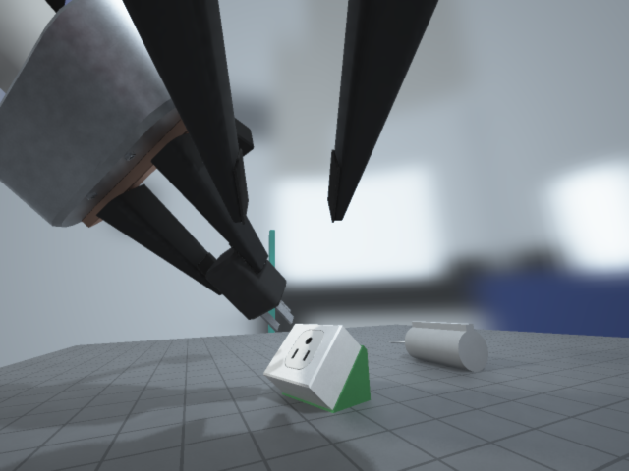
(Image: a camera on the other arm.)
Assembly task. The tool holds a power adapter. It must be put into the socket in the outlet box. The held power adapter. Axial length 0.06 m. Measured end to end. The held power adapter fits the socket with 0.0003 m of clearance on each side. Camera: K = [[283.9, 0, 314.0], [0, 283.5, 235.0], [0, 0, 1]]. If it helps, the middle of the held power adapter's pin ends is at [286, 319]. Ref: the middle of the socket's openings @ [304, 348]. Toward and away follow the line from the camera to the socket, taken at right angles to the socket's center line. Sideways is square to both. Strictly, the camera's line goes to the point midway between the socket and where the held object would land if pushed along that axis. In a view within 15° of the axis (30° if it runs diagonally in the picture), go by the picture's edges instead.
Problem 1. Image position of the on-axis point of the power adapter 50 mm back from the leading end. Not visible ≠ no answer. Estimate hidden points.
[236, 266]

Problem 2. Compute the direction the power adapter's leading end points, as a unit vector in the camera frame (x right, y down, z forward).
[0.60, 0.74, 0.29]

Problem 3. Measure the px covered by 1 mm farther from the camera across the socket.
0.8

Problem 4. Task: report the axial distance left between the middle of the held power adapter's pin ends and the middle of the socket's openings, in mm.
22.9 mm

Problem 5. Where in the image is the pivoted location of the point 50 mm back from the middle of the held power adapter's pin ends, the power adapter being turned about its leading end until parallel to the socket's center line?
[237, 266]

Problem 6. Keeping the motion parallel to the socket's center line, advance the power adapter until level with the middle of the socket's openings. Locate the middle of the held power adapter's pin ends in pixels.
[306, 340]

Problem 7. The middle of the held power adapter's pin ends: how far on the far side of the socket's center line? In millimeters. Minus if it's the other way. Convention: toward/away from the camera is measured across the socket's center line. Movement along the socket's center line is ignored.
4.2

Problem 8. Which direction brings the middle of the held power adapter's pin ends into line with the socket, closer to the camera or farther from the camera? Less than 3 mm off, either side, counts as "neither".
closer

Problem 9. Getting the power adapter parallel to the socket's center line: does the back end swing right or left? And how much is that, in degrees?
0°

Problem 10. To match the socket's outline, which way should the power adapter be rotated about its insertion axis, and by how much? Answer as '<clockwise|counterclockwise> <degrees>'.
clockwise 28

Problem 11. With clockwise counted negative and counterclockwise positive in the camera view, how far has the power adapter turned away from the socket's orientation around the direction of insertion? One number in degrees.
+28°

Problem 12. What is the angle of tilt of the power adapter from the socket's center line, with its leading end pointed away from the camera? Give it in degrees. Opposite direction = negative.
0
